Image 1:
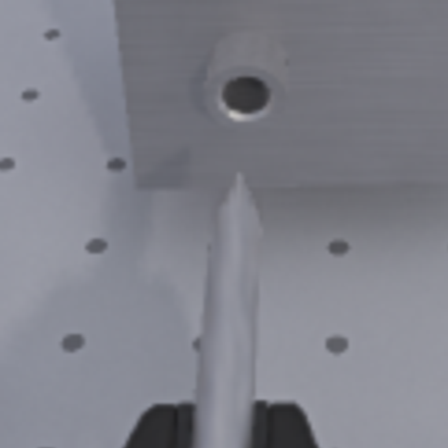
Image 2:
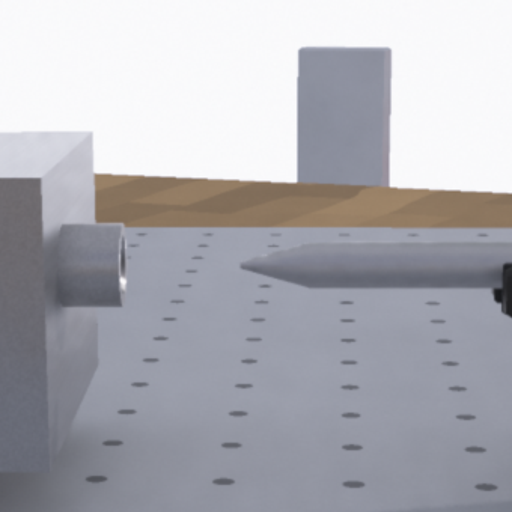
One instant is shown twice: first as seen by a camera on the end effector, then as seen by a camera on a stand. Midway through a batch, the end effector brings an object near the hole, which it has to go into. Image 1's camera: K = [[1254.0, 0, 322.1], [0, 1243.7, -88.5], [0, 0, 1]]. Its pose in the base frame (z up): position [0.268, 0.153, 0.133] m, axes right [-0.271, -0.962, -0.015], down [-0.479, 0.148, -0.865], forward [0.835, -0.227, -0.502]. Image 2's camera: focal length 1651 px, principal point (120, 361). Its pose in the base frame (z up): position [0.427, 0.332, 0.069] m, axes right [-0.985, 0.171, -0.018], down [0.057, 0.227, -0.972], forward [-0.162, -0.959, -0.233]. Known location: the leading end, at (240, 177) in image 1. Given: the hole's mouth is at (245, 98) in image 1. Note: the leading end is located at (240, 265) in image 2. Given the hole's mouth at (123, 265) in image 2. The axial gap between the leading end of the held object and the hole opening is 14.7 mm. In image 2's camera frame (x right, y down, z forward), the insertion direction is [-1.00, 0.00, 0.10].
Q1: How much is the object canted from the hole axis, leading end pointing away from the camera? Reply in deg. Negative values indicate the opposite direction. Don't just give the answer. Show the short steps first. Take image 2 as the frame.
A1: Leading end at (240, 265)
30 mm back along its center line: (484, 264)
If it were straight, that would be at (484, 264)
The difference has a component of 0.0 px nearer to the camera
At about 1.0 px/mm, that's 0.0 / 1.0 = 0.0 mm
Its back end leans asin(0.0 / 30) = 0° that way
So: 0

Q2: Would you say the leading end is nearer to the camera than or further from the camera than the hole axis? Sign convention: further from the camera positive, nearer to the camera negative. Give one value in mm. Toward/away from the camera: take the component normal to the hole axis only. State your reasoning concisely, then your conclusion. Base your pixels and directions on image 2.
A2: Image 2: leading end at (240, 265), hole at (123, 265)
Image 1: leading end at (240, 177), hole at (245, 98)
Let g be the gap along the axis, d the offset away from image 2's camera, and s the offset downward in image 2
s ≈ 0.0 mm
In image 2 it looks 14.6 mm out along the axis: 1.0 g + 0.09 d = 14.6
In image 1 it looks 0.0 mm across the axis (right is positive): 1.0 d - 0.08 s = 0.0
Solving: g = 14.6 mm, d = 0.0 mm
So: 0.0
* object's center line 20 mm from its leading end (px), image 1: (231, 309)
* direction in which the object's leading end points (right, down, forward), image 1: [-0.01, -0.50, 0.87]
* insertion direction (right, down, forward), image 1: [-0.01, -0.50, 0.87]
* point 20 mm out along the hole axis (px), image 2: (283, 265)
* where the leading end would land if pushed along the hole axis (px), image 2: (123, 265)
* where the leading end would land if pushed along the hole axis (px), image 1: (245, 98)
